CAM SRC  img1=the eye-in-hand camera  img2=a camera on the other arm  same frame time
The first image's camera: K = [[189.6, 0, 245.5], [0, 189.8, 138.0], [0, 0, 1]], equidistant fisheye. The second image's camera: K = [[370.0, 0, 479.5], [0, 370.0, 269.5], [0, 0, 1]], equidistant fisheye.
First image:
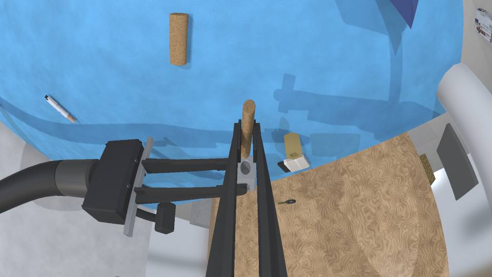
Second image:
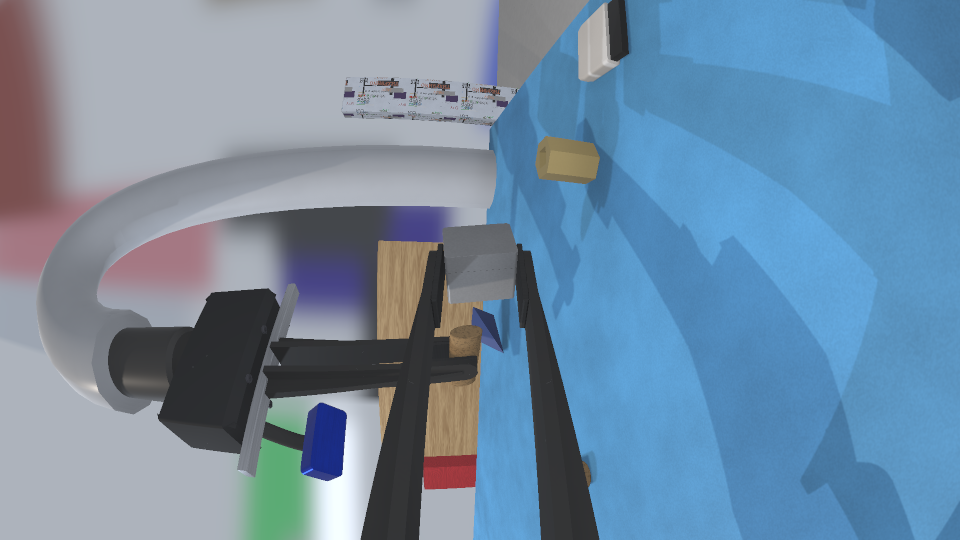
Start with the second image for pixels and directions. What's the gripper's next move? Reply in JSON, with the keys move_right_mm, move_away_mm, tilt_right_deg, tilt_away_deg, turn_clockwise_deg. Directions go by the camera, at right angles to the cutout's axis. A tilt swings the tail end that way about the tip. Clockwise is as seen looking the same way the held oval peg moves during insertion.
{"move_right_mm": 6.4, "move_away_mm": 0.5, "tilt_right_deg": 5, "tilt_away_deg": -3, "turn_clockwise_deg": -6}
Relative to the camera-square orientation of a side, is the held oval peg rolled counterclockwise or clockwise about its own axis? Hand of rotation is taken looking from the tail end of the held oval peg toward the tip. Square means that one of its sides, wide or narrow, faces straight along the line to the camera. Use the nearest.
Clockwise
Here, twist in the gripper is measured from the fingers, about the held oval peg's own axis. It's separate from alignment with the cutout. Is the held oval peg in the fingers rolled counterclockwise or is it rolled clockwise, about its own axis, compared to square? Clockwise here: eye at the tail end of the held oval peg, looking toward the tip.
Clockwise
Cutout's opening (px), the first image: x=245, y=167
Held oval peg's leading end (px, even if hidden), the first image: x=245, y=151
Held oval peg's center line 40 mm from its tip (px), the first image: x=248, y=115
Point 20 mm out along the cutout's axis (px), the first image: x=245, y=153
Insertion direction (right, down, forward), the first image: [0.00, 0.72, 0.70]
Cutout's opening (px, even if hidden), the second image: x=479, y=284
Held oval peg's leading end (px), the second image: x=466, y=331
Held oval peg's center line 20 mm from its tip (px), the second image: x=464, y=354
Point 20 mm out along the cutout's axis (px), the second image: x=479, y=316
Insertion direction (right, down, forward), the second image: [0.00, -0.75, -0.66]
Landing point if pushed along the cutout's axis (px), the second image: x=464, y=286
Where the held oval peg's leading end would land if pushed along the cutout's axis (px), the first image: x=245, y=172
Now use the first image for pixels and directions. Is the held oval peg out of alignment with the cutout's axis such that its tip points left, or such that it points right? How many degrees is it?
Left, 3 degrees
